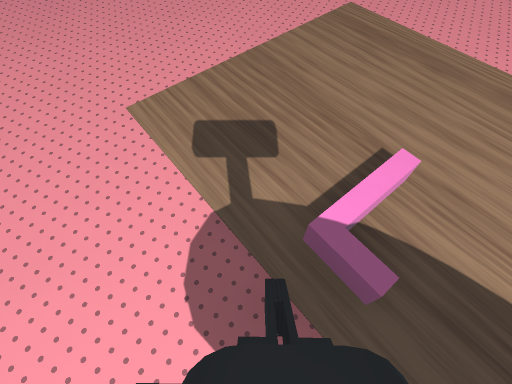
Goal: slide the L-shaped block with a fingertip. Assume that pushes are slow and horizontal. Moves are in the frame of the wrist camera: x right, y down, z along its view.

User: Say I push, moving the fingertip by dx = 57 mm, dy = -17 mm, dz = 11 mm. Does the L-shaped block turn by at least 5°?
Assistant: Yes.

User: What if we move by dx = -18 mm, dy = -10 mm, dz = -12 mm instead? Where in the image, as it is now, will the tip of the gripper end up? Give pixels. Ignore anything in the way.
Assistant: (240, 283)

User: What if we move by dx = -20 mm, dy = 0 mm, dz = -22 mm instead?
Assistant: (235, 310)
